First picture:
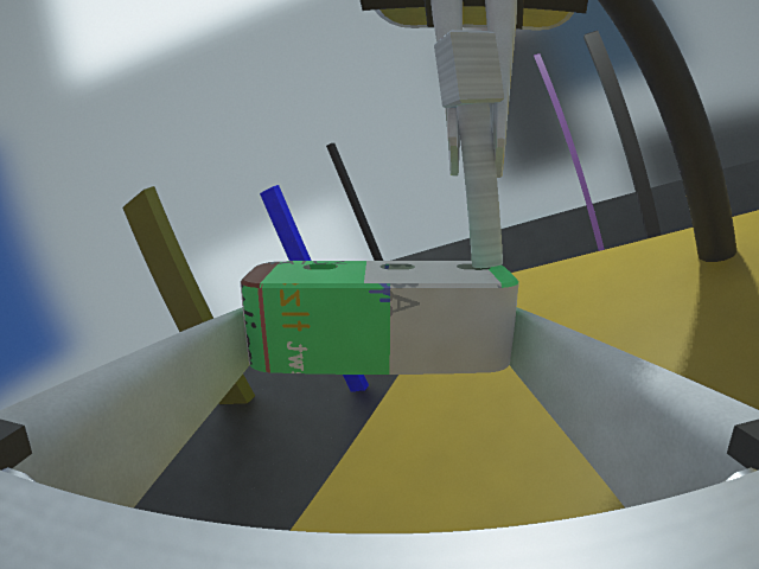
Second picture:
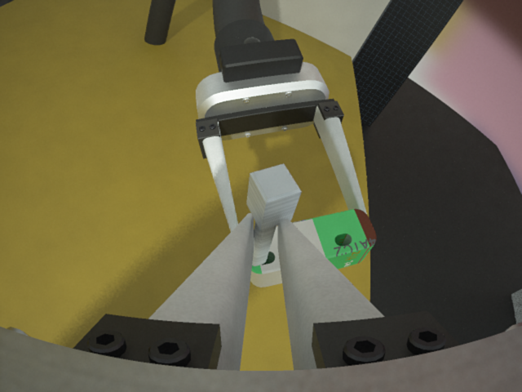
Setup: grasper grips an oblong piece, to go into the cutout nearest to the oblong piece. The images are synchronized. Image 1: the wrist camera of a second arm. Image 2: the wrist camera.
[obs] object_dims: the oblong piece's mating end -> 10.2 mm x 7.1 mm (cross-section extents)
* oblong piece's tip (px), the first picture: (487, 264)
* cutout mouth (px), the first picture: (473, 266)
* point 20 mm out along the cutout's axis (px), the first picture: (476, 203)
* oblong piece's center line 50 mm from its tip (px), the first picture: (472, 104)
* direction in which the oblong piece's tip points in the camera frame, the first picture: [0.12, 0.95, 0.28]
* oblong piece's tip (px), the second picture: (257, 259)
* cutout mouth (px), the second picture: (265, 257)
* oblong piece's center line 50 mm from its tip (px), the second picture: (268, 212)
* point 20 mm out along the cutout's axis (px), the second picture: (265, 243)
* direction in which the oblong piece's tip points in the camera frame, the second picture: [-0.10, 0.58, 0.81]
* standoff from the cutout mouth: 0.8 mm
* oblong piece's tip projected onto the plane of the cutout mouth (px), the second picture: (257, 259)
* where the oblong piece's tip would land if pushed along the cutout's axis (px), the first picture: (487, 266)
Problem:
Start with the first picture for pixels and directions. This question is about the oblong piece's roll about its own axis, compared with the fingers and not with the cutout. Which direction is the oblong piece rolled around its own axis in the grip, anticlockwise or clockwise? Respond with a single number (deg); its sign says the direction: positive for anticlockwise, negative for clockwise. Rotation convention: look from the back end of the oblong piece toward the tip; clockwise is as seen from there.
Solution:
24
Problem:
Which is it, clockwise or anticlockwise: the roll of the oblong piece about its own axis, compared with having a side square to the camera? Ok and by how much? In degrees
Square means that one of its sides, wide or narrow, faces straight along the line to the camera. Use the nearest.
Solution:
anticlockwise, 25 degrees
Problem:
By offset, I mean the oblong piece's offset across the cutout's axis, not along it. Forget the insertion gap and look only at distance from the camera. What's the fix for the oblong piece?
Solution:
Move it toward the camera.
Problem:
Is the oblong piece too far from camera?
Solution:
Yes
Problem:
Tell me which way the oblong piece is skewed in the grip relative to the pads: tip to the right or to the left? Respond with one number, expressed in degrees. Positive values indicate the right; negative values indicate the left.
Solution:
7
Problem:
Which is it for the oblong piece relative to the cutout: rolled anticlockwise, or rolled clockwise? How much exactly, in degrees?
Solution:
anticlockwise, 12 degrees
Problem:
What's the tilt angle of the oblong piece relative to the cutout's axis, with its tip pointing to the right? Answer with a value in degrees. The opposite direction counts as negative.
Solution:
7
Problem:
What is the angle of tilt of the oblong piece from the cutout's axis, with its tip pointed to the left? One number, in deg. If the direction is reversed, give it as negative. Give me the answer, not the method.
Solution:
-7
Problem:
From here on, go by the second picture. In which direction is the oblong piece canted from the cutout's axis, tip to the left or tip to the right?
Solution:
left
